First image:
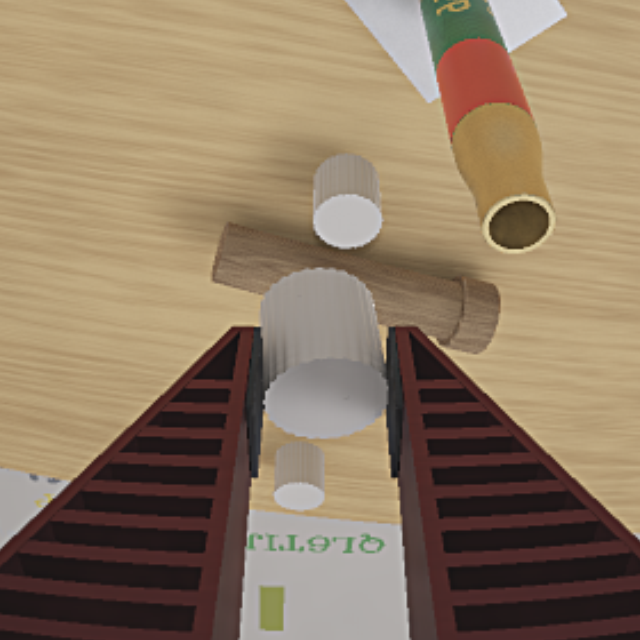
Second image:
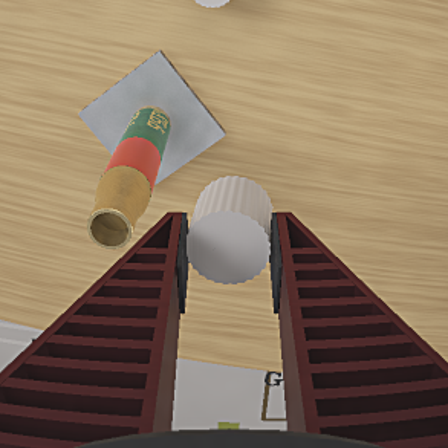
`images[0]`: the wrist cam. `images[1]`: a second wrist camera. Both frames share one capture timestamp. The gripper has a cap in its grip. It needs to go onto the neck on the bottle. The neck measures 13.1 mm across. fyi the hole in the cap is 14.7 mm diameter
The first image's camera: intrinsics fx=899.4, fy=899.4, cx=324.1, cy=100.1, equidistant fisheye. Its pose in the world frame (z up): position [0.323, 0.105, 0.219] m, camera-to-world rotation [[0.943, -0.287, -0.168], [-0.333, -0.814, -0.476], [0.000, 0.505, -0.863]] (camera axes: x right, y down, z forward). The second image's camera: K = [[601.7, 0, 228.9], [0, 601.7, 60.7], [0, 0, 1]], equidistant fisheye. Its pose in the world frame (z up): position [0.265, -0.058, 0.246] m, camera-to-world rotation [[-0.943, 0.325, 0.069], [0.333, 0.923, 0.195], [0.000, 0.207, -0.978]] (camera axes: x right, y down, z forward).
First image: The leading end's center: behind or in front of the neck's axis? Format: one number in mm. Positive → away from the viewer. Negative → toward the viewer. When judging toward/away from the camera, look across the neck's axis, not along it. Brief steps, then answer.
The first image: leading end at [316, 310], neck at [519, 225]
The second image: leading end at [234, 210], neck at [109, 229]
Let g be the gap along the axis, d the offset away from the first image's camera, and s the offset to the right in the first image
s ≈ -35.9 mm
In the first image it looks 4.8 mm out along the axis: 0.64 g + 0.75 d + 0.14 s = 4.8
In the second image it looks -15.9 mm out along the axis: 0.5 g - 0.73 d + 0.46 s = -15.9
Solving: g = 9.1 mm, d = 5.4 mm
So: +5.4
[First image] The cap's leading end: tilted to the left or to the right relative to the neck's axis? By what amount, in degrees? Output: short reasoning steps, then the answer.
Leading end at [316, 310]
10 mm back along its center line: [321, 353]
If it were straight, that would be at [316, 353]
The difference has a component of 5.3 px to the right
At about 6.23 px/mm, that's 5.3 / 6.23 = 0.9 mm
Its back end leans asin(0.9 / 10) = 5° that way, so its leading end points to the left
So: left, 5°
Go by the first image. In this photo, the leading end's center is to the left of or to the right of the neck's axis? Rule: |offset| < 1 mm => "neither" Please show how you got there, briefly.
Leading end at [316, 310], neck at [519, 225]
Gap along the axis ≈ 8.8 mm
Pushed straight on, it lands at [317, 276]
Its miss has a component of 208.0 px to the left
Scale that way ≈ 5.8 px/mm
Offset = 208.0 / 5.8 = 35.9 mm
So: left
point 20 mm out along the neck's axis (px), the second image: [94, 266]
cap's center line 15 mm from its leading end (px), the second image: [229, 238]
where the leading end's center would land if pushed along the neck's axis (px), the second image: [234, 196]
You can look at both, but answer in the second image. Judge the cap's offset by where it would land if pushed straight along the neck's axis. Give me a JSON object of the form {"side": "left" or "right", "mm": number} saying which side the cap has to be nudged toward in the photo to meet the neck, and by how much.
{"side": "left", "mm": 31.4}
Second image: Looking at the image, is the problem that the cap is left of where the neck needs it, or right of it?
It's right of it.
